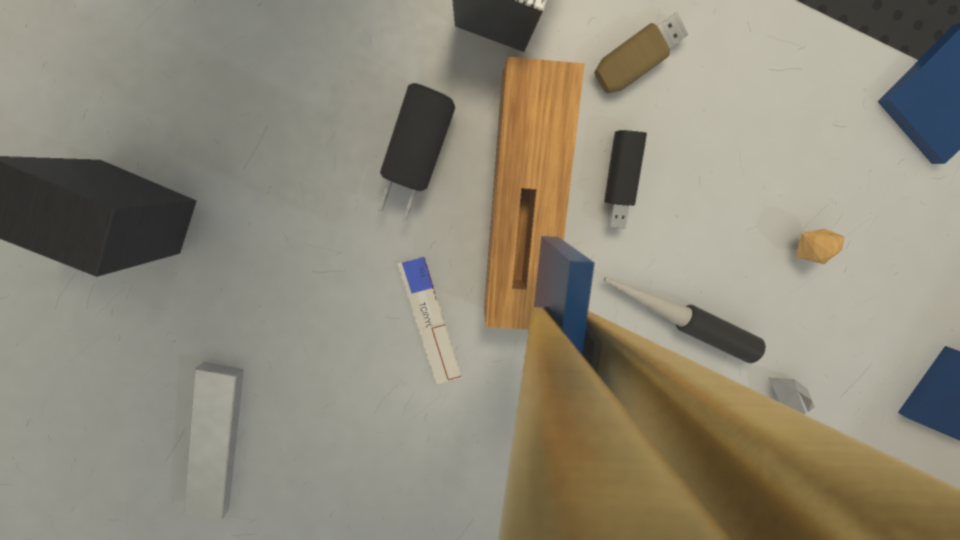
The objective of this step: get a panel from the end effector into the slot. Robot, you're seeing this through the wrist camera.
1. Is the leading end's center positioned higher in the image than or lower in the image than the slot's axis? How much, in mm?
Lower, 16.2 mm
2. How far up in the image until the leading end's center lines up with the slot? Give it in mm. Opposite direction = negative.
16.2
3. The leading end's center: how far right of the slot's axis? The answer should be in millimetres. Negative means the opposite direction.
2.9
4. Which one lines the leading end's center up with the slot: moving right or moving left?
Left
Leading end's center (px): (543, 296)
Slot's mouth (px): (523, 240)
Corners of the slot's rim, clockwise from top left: (521, 188), (536, 189), (526, 289), (511, 288)
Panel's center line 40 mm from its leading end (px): (566, 334)
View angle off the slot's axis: 12 degrees
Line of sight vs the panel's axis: 19 degrees
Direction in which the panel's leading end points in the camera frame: [-0.03, -0.22, 0.97]
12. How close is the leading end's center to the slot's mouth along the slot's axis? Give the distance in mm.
Can't tell exactly from nearly end-on: about 29 to 51 mm. A look from the side would settle it.
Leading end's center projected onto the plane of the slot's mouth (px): (529, 273)
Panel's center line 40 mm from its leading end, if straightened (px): (566, 334)
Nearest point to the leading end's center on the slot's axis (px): (536, 256)
